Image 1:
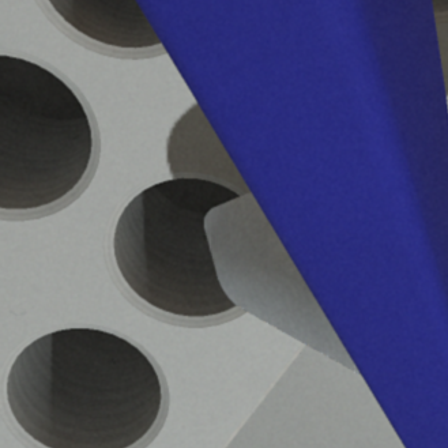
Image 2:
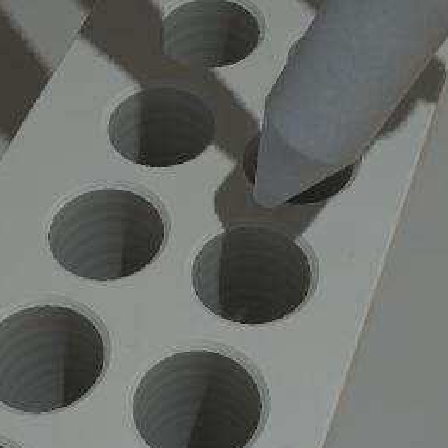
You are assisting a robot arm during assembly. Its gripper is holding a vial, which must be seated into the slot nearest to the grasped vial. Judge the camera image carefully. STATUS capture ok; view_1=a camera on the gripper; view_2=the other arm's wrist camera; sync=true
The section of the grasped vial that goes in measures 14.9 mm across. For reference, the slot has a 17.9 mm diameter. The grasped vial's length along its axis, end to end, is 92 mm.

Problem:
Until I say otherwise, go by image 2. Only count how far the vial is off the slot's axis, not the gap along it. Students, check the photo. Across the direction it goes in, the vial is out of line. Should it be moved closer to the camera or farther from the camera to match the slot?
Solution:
Closer

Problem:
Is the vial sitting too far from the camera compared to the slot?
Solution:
Yes

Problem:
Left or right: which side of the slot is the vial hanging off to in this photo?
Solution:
right

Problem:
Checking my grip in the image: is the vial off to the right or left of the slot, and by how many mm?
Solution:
Right, 1.3 mm

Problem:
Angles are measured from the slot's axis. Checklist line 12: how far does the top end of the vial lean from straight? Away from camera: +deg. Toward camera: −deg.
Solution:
14°

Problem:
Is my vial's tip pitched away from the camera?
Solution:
No.

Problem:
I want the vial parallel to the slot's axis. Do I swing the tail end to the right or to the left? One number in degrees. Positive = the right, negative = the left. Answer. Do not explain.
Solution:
-26
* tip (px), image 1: (219, 222)
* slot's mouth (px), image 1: (192, 252)
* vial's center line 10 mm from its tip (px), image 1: (263, 243)
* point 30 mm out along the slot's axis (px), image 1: (176, 354)
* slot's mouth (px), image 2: (251, 269)
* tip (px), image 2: (264, 199)
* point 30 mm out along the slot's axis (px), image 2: (259, 117)
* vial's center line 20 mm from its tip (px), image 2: (341, 85)
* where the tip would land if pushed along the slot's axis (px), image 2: (262, 231)
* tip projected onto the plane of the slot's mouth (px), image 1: (221, 202)

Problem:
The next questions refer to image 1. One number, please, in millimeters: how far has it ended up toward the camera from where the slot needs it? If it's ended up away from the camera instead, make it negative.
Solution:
+6.9 mm

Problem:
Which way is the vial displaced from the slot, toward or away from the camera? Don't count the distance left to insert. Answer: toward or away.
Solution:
toward
